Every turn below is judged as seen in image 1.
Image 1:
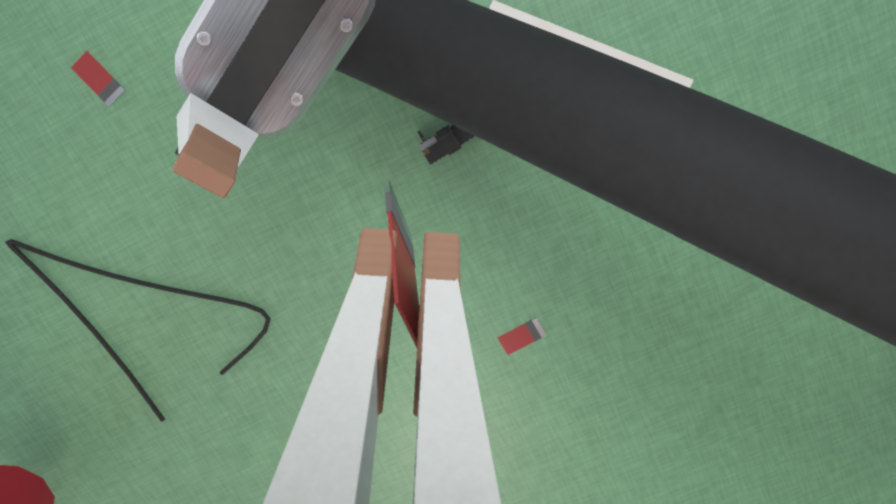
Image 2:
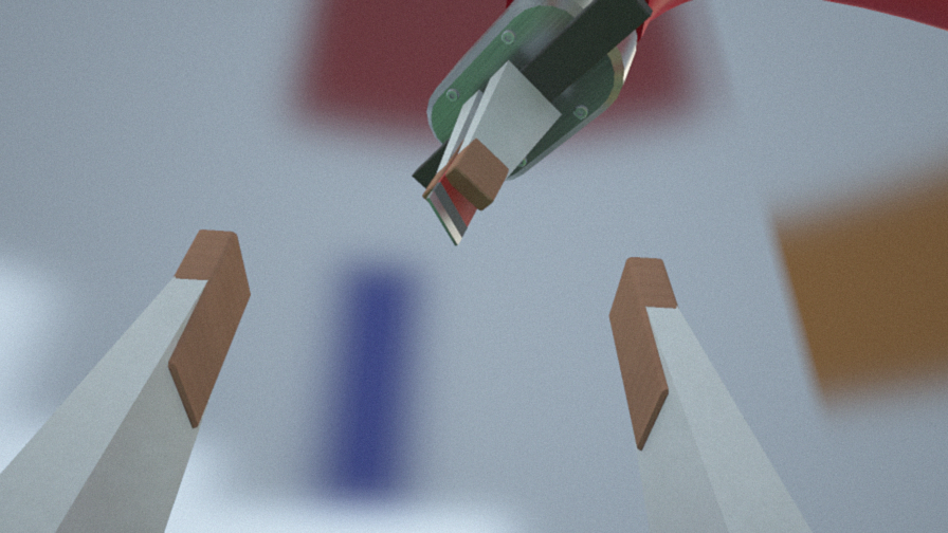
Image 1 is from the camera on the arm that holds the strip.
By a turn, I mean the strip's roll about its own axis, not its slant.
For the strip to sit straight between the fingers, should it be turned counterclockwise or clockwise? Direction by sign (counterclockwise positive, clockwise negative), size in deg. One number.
-18

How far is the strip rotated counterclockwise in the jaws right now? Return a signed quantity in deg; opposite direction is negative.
18
